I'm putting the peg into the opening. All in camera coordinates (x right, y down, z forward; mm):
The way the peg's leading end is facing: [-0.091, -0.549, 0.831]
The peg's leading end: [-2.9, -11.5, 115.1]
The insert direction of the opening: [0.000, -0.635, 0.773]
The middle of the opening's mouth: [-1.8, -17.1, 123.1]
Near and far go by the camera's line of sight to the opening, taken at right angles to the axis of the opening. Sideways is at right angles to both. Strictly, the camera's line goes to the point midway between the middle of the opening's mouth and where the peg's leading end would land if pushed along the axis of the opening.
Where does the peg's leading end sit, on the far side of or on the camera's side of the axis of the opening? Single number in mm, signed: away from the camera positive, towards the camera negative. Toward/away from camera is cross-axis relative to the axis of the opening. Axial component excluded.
-0.7
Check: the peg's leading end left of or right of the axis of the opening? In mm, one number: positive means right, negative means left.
-1.0
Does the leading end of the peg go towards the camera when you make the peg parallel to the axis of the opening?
yes
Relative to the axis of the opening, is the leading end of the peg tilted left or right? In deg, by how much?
5° left
